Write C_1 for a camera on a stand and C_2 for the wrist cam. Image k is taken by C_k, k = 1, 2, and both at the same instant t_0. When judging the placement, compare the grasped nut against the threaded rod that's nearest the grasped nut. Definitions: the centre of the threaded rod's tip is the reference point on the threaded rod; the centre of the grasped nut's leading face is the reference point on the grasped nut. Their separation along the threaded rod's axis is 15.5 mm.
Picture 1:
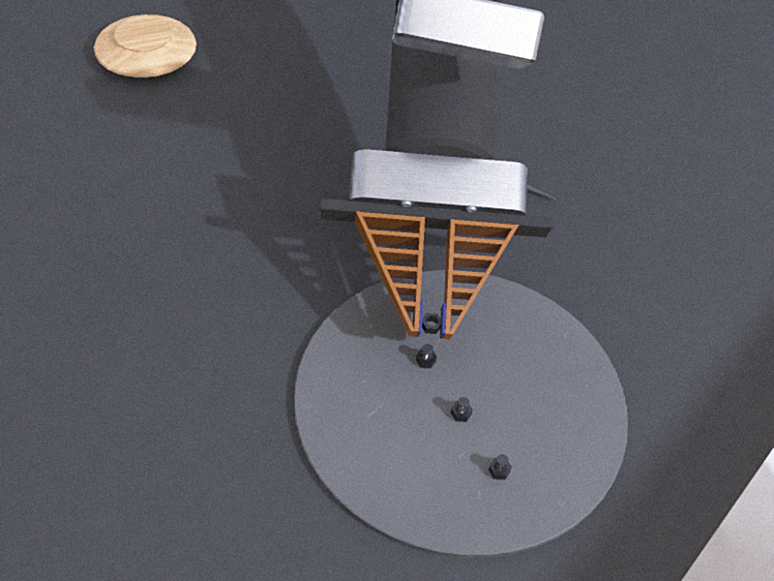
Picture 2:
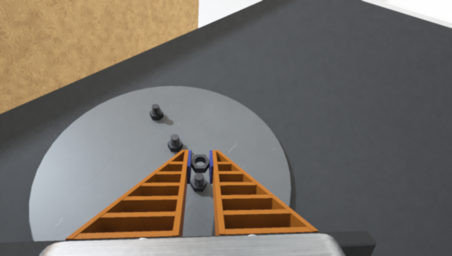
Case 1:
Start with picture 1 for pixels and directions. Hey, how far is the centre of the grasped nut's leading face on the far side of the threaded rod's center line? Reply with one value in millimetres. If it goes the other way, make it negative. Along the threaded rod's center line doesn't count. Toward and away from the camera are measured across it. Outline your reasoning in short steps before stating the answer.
Picture 1: lower end at [430, 326], threaded rod at [427, 348]
Picture 2: lower end at [200, 166], threaded rod at [199, 176]
Let g be the gap along the axis, d the offset away from picture 1's camera, and s the offset to the right in picture 1
s ≈ -0.4 mm
In picture 1 it looks 11.2 mm out along the axis: 0.59 g + 0.8 d = 11.2
In picture 2 it looks 5.6 mm out along the axis: 0.51 g - 0.86 d + 0.07 s = 5.6
Solving: g = 15.4 mm, d = 2.6 mm
Final answer: 2.6
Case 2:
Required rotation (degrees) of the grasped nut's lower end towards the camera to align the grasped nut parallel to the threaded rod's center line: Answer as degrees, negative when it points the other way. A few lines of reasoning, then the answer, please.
If it were straight, the grasped nut would be seen about 38° from end-on
It's seen about 36° from end-on
Its back end leans 38 - 36 = 2° towards the camera, so its lower end points away from the camera
Final answer: 2
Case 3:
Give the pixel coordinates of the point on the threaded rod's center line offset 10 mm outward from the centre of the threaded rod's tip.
[429, 336]
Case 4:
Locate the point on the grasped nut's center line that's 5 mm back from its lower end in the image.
[431, 320]
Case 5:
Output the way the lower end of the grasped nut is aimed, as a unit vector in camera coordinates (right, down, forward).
[-0.09, 0.60, 0.80]
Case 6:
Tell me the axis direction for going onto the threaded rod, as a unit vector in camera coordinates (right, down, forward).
[-0.06, 0.63, 0.77]
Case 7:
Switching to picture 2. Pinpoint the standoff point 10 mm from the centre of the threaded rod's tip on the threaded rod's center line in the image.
[199, 167]
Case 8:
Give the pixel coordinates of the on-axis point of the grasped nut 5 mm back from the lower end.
[200, 161]
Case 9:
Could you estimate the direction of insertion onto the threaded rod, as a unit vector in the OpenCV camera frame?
[-0.12, 0.68, 0.73]
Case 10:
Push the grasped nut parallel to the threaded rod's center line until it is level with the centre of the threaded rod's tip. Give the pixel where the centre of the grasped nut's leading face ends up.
[199, 179]
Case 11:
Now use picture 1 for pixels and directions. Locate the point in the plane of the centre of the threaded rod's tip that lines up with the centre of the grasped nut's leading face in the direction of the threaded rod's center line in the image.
[427, 344]
